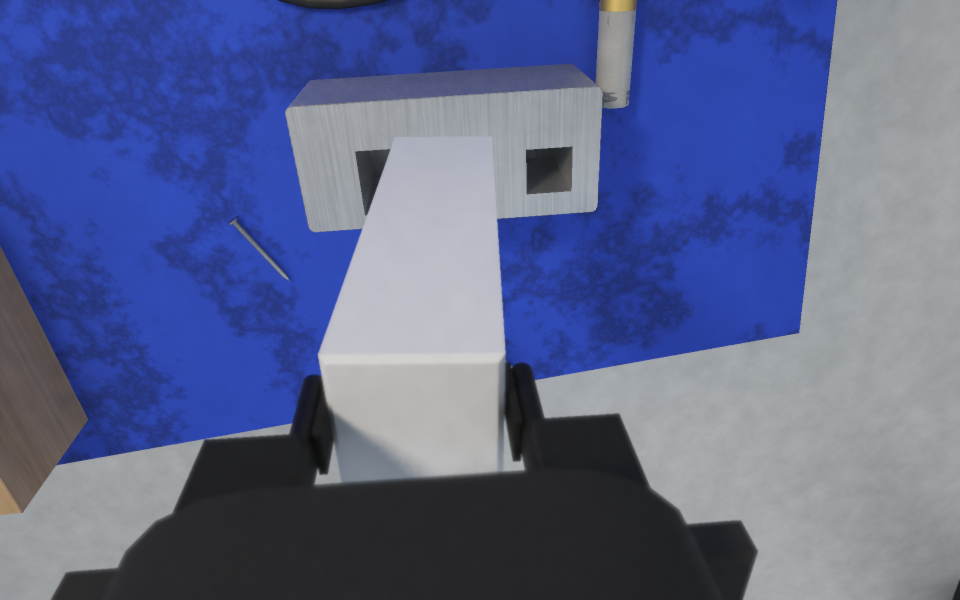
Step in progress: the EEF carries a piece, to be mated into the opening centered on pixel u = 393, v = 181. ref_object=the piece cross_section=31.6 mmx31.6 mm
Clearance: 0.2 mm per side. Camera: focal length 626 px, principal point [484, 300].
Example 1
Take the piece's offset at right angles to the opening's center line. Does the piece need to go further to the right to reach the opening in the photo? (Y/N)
N
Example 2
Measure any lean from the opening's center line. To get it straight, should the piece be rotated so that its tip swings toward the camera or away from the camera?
Away from the camera
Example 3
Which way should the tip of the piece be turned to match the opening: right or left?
Left
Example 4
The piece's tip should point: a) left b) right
a
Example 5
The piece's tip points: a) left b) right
b
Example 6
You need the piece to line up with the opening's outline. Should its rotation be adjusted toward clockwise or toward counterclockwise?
It should be adjusted toward counterclockwise.
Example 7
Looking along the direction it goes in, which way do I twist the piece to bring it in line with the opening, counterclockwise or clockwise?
Twist it 2° counterclockwise.
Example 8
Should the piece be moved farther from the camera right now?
Yes
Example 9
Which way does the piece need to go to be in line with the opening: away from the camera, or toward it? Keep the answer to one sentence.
It needs to go away from the camera.
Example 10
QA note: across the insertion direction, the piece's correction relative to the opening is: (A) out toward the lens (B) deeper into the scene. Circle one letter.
B
